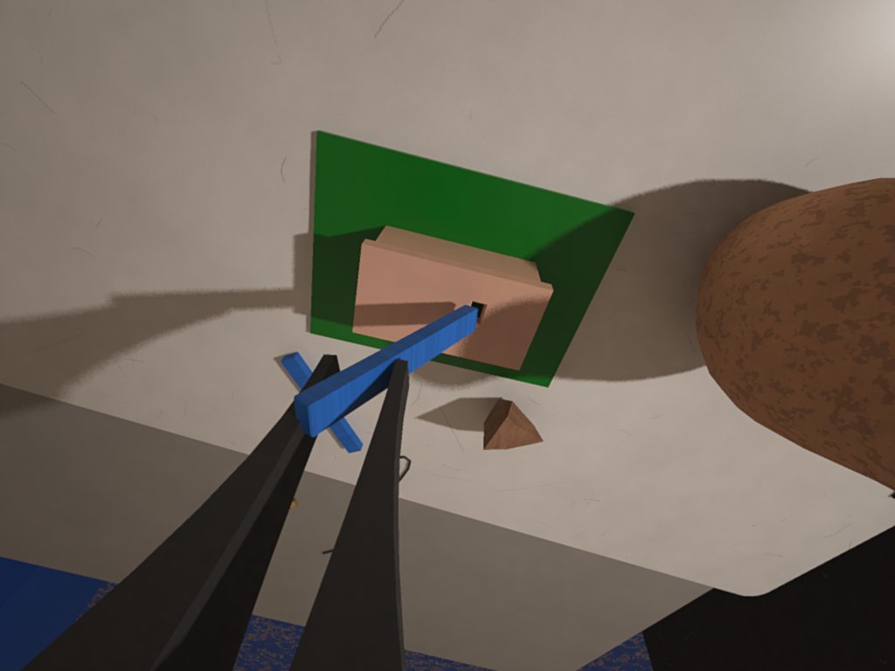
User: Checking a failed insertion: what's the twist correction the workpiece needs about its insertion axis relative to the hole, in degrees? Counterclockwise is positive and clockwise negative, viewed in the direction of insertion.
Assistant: -11.3°
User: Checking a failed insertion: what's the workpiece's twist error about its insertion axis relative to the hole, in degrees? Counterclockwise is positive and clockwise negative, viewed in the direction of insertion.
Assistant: 11.3°
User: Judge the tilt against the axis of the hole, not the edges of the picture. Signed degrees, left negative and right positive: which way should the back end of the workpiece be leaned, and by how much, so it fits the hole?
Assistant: +28.1°
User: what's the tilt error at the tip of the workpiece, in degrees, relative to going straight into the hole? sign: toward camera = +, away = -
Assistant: -9.9°
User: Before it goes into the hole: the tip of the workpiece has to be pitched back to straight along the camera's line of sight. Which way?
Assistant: Toward the lens
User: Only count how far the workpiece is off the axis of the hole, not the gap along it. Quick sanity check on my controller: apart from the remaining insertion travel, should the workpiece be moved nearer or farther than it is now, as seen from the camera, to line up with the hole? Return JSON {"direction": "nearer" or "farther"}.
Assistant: {"direction": "farther"}
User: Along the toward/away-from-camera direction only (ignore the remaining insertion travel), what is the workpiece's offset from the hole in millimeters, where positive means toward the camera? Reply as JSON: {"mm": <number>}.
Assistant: {"mm": 2}
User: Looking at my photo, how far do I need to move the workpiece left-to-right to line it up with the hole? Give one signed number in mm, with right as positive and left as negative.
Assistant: +2 mm
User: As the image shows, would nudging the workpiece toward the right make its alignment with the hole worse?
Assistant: No
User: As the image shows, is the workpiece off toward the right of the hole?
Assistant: No
